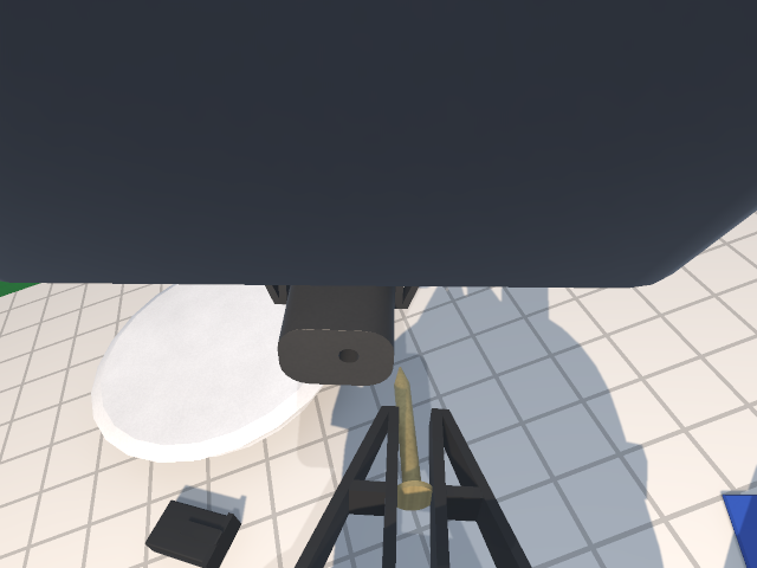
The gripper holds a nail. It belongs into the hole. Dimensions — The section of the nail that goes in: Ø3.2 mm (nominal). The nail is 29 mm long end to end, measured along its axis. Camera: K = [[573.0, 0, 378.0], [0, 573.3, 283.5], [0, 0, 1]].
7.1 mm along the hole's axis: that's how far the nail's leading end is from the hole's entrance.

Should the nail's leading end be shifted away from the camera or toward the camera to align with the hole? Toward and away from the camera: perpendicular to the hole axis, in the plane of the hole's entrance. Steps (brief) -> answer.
Tip at [400, 367], hole at [348, 356]
Gap along the axis ≈ 7.1 mm
Pushed straight in, it lands at [400, 341]
Its miss has a component of 16.1 px toward the camera
Scale that way ≈ 3.18 px/mm
Offset = 16.1 / 3.18 = 5.1 mm
Answer: away

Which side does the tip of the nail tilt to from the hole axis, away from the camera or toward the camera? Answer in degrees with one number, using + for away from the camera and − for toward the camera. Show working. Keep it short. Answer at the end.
Tip at [400, 367]
20 mm back along its center line: [408, 450]
If it were straight, that would be at [400, 454]
The difference has a component of 4.4 px toward the camera
At about 3.23 px/mm, that's 4.4 / 3.23 = 1.4 mm
Its back end leans asin(1.4 / 20) = 4° that way, so its tip points away from the camera
Answer: 4

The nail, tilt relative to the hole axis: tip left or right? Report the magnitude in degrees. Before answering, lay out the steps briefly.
Tip at [400, 367]
20 mm back along its center line: [408, 450]
If it were straight, that would be at [400, 454]
The difference has a component of 7.5 px right
At about 5.7 px/mm, that's 7.5 / 5.7 = 1.3 mm
Its back end leans asin(1.3 / 20) = 4° that way, so its tip points left
Answer: 4° left
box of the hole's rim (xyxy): [338, 349, 358, 362]
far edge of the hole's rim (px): [348, 362]
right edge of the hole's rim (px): [358, 356]
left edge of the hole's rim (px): [338, 355]
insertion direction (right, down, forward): [0.02, -0.65, 0.76]
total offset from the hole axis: 12.0 mm
